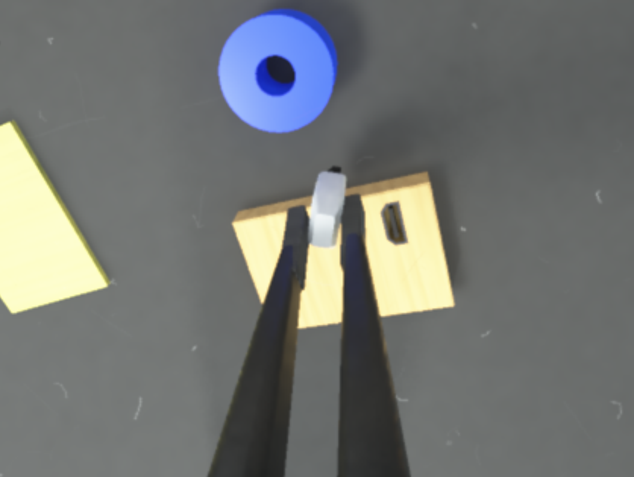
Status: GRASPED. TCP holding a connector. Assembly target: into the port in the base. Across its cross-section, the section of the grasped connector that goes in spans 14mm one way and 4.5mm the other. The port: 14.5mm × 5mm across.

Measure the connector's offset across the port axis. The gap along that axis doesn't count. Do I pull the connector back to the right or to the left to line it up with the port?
right
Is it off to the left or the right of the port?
left
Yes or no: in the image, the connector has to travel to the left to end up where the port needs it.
No
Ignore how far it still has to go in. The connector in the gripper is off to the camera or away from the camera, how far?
To the camera, 14.9 mm.
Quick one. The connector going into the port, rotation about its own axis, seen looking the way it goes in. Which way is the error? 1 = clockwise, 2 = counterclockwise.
1
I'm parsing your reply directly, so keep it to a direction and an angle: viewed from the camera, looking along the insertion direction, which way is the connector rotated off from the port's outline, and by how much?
clockwise 22.2°
